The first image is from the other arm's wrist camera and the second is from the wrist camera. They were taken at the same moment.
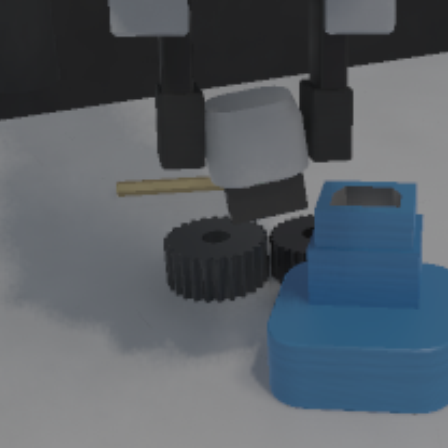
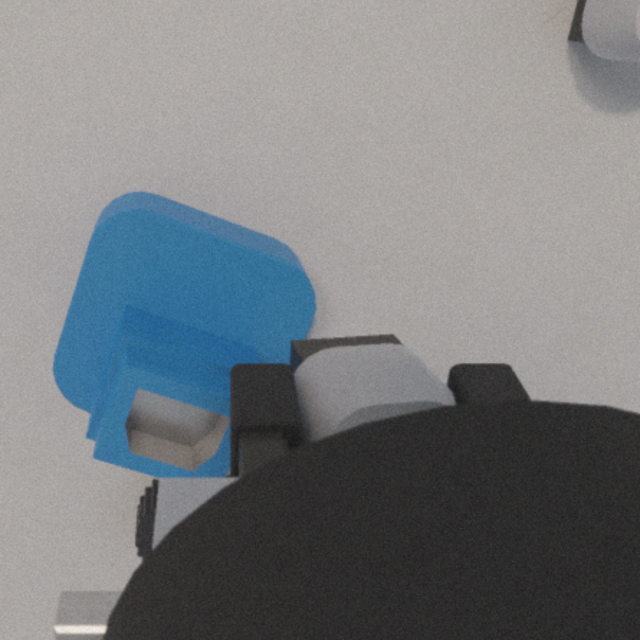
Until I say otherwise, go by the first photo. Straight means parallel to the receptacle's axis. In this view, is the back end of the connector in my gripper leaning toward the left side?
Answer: Yes
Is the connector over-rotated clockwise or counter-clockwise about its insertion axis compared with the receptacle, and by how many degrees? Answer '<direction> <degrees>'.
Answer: counter-clockwise 20.9
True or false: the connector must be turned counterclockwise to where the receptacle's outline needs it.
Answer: False
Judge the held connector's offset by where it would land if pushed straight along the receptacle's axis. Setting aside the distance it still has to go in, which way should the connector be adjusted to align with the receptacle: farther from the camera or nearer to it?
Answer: Farther
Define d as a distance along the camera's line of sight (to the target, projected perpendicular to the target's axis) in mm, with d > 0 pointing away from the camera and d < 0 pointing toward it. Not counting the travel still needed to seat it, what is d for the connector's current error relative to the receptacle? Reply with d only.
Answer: -23
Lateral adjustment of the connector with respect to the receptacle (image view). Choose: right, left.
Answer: Right
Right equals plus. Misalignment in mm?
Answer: -28 mm
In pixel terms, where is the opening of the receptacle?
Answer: (367, 196)
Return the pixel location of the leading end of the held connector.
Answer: (266, 207)
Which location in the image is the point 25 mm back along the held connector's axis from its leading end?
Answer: (250, 116)
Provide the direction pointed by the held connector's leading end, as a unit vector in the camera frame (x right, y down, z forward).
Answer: [0.11, 0.92, 0.38]
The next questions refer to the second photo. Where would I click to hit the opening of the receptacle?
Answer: (173, 433)
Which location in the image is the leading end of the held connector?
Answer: (339, 371)
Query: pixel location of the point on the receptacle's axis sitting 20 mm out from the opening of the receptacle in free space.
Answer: (173, 484)
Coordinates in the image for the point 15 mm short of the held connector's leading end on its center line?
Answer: (364, 408)
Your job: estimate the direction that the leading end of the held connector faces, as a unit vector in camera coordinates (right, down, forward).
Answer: [-0.16, -0.49, 0.86]
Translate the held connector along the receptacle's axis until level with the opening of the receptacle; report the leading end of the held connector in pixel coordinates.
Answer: (332, 356)
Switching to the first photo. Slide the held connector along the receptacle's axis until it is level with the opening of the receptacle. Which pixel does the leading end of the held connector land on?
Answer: (267, 232)
